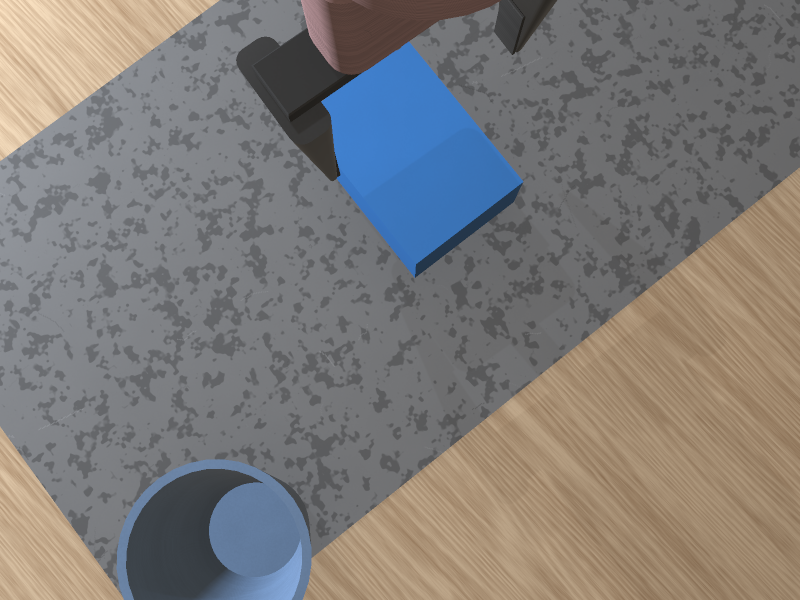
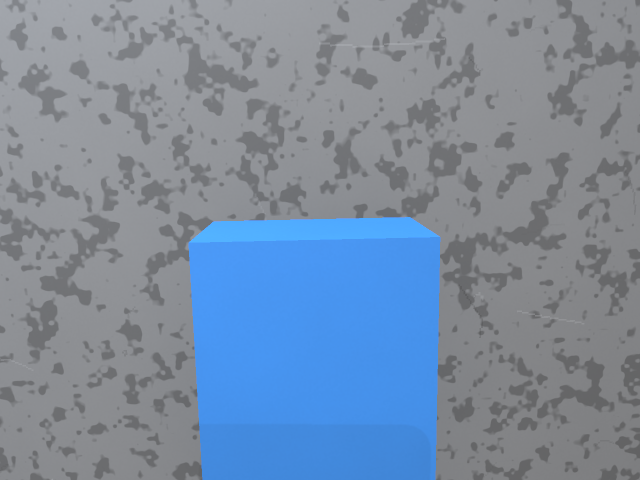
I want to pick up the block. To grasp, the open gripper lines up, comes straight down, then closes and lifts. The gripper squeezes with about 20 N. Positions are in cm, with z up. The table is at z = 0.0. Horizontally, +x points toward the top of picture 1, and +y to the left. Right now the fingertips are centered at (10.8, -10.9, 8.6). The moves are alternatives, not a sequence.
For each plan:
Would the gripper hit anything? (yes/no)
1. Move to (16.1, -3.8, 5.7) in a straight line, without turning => no
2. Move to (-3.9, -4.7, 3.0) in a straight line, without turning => yes
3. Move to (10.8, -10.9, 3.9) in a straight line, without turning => no
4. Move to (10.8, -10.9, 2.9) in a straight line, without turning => no
